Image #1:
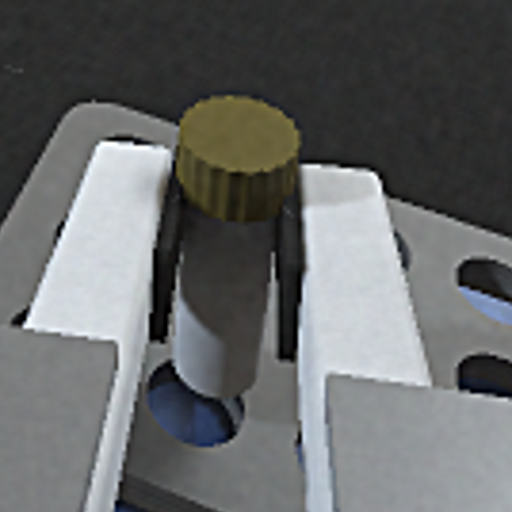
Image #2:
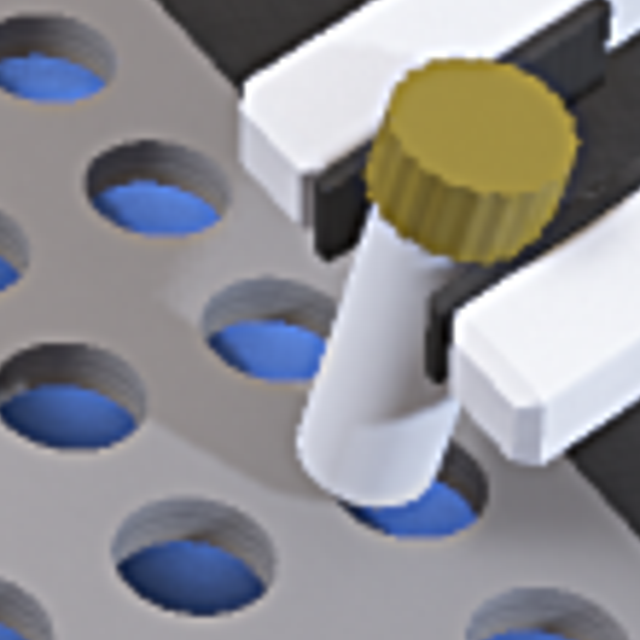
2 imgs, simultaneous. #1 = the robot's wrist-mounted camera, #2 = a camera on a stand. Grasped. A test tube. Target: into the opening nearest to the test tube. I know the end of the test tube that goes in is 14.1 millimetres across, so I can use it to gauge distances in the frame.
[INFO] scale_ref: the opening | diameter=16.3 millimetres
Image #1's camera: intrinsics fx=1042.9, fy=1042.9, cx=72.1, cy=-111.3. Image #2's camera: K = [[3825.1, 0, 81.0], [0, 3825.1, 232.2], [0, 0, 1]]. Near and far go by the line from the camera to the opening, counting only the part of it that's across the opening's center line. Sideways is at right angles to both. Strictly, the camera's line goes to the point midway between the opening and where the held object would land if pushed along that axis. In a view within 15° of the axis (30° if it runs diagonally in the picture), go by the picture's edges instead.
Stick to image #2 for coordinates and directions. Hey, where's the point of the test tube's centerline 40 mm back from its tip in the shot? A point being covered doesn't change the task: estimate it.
[461, 183]

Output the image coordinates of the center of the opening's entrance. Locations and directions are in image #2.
[408, 481]

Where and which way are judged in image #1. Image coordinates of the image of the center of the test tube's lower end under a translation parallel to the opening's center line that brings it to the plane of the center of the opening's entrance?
[210, 381]

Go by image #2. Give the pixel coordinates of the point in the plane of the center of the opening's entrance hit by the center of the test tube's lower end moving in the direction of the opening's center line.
[360, 485]

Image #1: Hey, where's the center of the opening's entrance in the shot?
[195, 400]

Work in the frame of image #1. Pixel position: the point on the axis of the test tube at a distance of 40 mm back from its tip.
[234, 175]

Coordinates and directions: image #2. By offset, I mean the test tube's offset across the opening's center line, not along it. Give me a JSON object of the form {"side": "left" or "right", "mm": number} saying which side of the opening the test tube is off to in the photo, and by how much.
{"side": "left", "mm": 4.7}

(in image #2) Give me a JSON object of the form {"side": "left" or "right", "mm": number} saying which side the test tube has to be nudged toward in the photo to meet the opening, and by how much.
{"side": "right", "mm": 4.7}

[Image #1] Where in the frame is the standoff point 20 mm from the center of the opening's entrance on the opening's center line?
[221, 315]

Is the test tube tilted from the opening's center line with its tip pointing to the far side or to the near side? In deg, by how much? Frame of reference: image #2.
Far side, 6 degrees

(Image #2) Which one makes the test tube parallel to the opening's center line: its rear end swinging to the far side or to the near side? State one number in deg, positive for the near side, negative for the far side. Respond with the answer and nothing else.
-6

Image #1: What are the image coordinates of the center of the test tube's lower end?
[215, 365]

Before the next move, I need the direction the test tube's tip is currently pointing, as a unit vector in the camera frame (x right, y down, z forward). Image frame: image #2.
[-0.17, 0.67, 0.72]

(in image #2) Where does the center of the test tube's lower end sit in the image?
[365, 457]

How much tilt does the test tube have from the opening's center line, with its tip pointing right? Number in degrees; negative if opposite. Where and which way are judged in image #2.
-6

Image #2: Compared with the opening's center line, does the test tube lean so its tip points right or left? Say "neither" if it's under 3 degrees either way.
Left

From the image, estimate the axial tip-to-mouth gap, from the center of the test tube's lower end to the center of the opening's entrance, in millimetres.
3.8 mm

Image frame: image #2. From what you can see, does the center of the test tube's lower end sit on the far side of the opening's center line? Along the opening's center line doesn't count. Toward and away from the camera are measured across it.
No

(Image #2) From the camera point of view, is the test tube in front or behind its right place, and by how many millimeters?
In front, 1.8 mm
